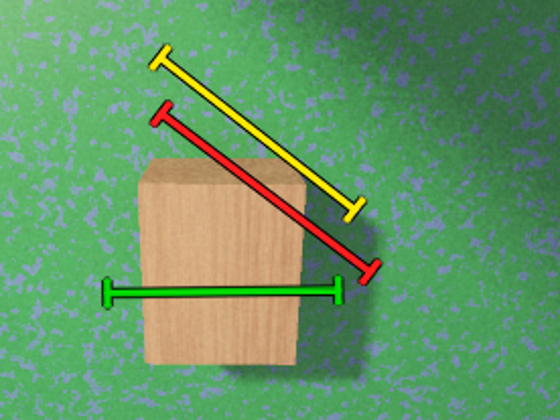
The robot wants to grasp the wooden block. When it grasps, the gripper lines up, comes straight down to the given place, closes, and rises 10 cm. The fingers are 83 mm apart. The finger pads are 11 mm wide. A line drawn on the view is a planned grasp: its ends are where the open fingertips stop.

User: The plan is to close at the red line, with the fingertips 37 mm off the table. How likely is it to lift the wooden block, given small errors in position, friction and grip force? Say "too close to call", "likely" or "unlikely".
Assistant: unlikely
